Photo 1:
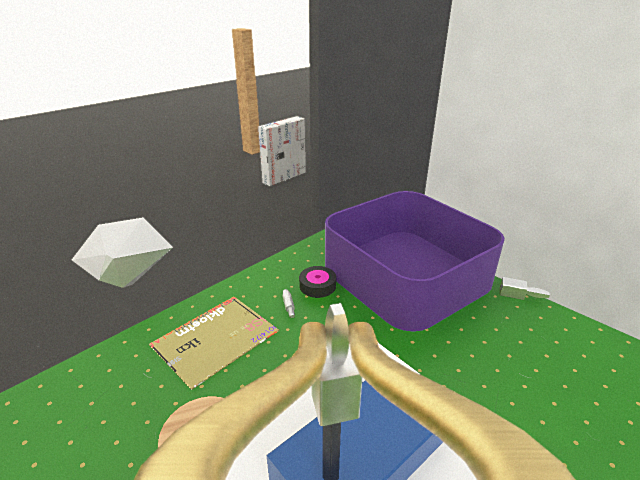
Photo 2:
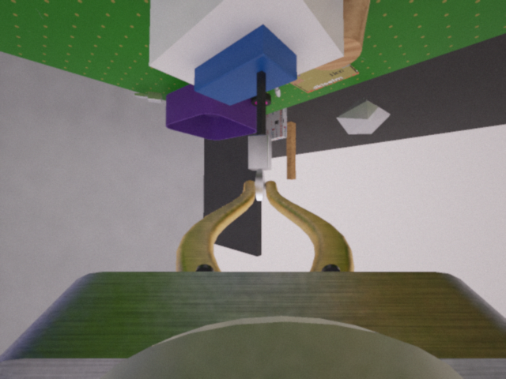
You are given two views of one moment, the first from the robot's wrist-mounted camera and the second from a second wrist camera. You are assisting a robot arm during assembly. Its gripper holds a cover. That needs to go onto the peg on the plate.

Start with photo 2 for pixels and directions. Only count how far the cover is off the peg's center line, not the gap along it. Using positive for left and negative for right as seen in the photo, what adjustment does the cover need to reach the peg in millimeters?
-0.8 mm

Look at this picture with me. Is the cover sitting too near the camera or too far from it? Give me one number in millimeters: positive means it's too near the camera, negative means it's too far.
+1.0 mm
